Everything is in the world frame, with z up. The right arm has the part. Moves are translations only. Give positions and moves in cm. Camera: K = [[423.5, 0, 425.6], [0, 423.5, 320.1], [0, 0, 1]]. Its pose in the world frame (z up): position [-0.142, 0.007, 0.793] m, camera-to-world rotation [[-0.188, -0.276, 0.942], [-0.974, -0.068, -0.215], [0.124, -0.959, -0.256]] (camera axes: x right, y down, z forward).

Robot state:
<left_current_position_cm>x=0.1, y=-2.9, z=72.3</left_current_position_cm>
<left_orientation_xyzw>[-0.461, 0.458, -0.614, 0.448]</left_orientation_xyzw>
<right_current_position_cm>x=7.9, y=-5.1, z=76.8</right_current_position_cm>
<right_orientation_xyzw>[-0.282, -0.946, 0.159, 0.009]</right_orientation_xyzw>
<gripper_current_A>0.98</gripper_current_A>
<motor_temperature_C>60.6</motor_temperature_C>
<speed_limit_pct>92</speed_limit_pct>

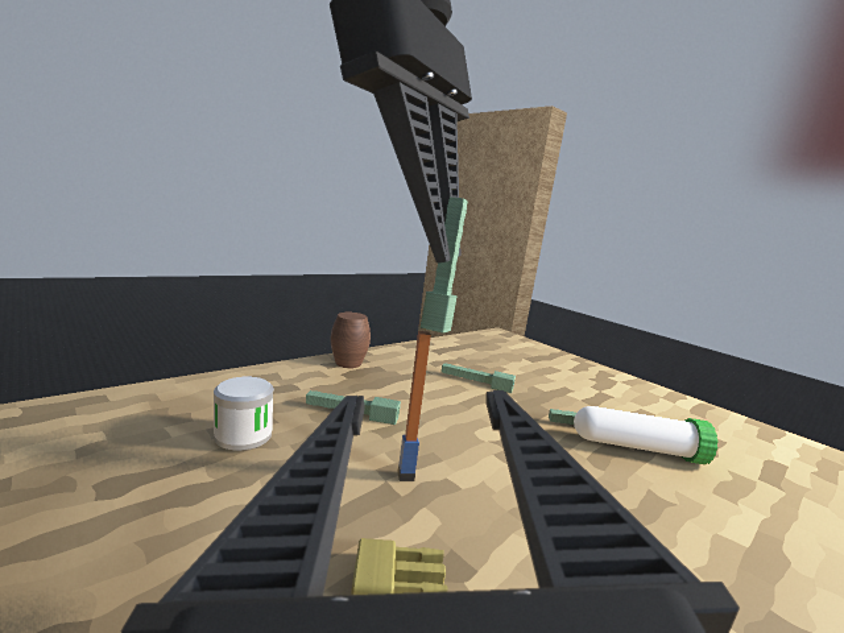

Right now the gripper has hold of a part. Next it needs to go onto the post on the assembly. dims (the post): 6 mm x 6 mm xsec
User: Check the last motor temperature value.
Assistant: 60.6 C
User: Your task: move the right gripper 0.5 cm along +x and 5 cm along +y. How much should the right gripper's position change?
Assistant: x=0.5, y=5.0, z=0.0
